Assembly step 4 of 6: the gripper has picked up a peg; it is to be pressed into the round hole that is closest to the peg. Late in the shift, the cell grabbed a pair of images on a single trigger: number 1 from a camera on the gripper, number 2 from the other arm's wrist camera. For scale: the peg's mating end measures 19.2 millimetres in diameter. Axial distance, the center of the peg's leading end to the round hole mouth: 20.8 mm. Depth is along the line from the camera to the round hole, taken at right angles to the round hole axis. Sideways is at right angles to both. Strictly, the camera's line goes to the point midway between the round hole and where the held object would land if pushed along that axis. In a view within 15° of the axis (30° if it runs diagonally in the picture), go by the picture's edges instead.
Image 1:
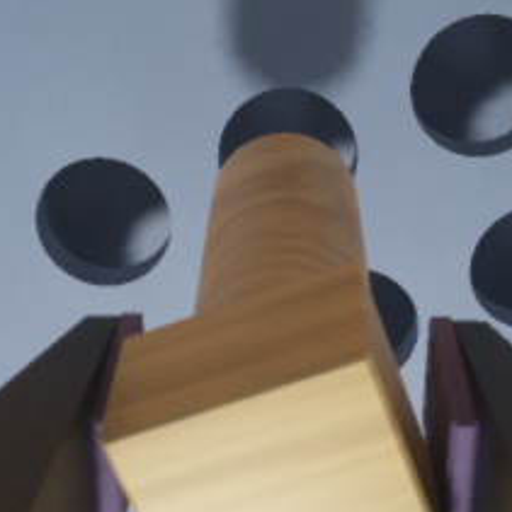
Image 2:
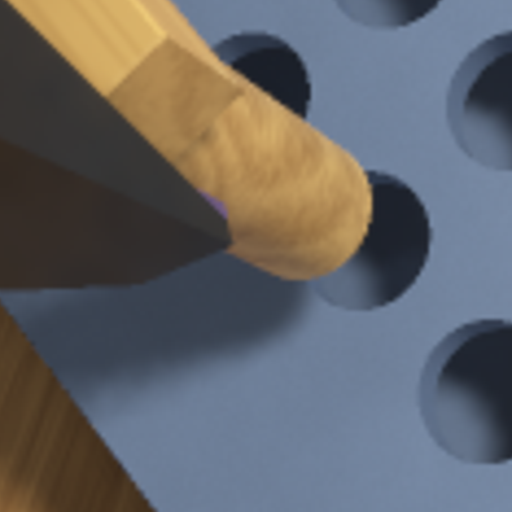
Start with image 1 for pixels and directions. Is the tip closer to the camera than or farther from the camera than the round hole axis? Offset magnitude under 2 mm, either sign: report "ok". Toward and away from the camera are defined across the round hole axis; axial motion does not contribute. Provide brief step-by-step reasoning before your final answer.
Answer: Image 1: tip at (284, 201), round hole at (287, 157)
Image 2: tip at (308, 212), round hole at (363, 240)
Let g be the gap along the axis, d the offset away from image 1's camera, and s the offset to the right in image 1
s ≈ -0.3 mm
In image 1 it looks 5.7 mm out along the axis: 0.3 g + 0.96 d = 5.7
In image 2 it looks 8.3 mm out along the axis: 0.4 g - 0.58 d + 0.71 s = 8.3
Solving: g = 20.6 mm, d = -0.5 mm
=> ok

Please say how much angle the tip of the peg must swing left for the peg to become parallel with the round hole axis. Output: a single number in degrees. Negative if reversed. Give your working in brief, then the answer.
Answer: Tip at (284, 201)
50 mm back along its center line: (283, 366)
If it were straight, that would be at (281, 367)
The difference has a component of 2.0 px right
At about 10.09 px/mm, that's 2.0 / 10.09 = 0.2 mm
Its back end leans asin(0.2 / 50) = 0° that way
=> 0

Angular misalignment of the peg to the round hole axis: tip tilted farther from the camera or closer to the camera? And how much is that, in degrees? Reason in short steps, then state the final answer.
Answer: If it were straight, the peg would be seen about 19° from end-on
It's seen about 19° from end-on
Its back end leans 19 - 19 = 0°
=> 0 deg
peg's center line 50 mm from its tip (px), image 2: (142, 111)
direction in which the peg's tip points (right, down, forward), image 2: [0.34, 0.12, 0.93]
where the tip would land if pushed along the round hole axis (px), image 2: (360, 244)
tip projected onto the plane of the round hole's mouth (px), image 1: (285, 154)
